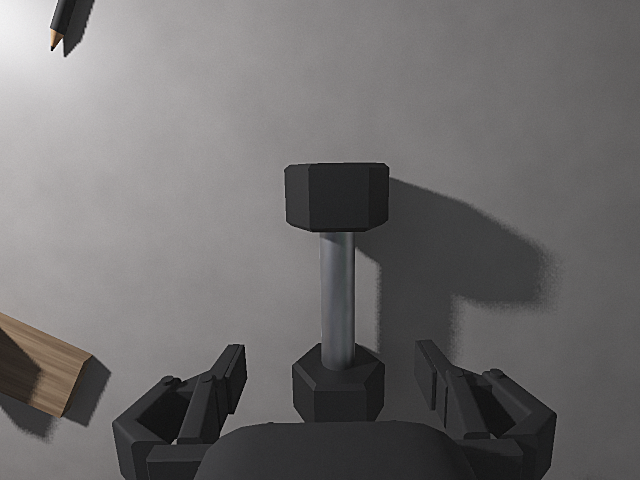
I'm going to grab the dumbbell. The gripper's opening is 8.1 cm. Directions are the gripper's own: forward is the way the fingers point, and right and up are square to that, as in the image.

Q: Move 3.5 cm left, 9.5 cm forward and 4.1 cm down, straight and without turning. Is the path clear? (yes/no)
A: no
